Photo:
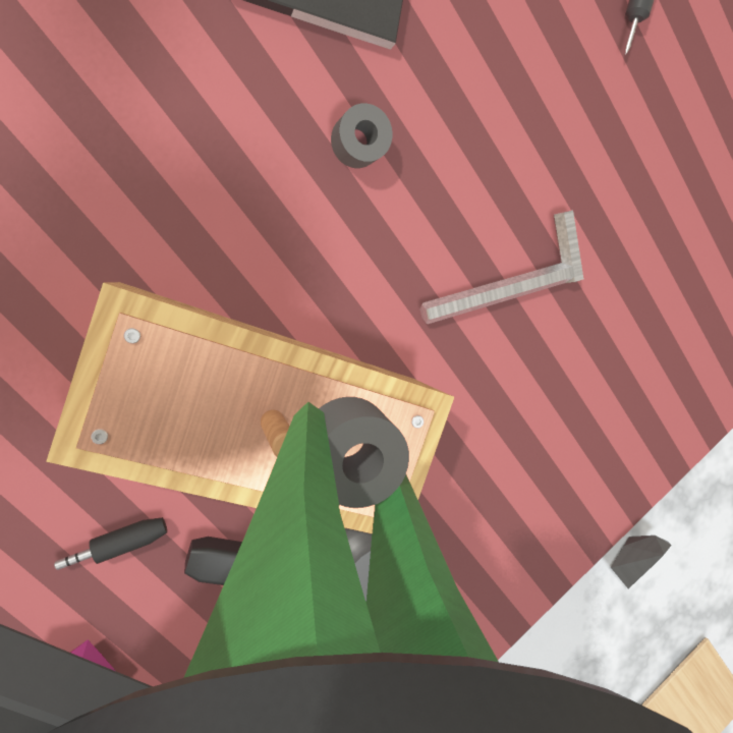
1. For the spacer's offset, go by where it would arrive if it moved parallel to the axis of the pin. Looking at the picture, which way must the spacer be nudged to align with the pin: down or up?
Down

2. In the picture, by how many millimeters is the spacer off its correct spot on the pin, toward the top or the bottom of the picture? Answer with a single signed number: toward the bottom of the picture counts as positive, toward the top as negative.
-10.2 mm

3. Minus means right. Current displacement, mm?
-9.4 mm

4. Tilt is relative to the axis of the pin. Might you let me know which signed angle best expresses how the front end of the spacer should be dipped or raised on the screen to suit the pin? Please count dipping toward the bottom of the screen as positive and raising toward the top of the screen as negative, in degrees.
+6°
